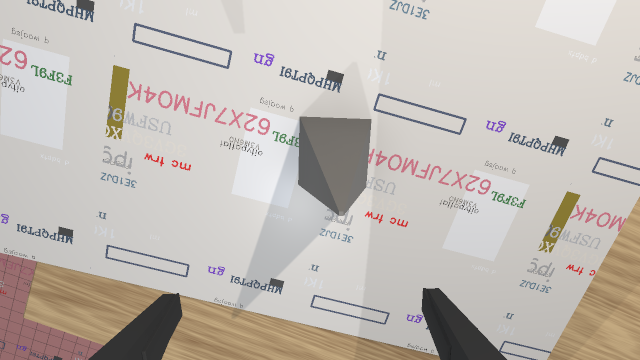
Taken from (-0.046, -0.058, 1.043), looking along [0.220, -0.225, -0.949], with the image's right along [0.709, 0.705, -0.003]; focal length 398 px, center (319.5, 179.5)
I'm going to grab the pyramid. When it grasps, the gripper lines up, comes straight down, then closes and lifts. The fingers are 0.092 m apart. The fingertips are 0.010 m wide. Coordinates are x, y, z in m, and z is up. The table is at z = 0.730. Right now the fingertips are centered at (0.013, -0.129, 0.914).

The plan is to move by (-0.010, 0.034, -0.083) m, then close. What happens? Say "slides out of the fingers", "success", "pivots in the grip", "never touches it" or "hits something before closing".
never touches it

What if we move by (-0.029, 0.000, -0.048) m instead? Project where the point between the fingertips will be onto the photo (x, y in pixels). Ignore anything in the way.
(262, 204)

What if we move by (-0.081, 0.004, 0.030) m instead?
(83, 174)

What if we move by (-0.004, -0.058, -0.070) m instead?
(232, 284)

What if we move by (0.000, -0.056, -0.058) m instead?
(236, 298)

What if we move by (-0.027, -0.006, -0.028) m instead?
(250, 233)

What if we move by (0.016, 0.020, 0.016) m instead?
(375, 322)

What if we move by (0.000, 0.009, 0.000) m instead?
(318, 286)
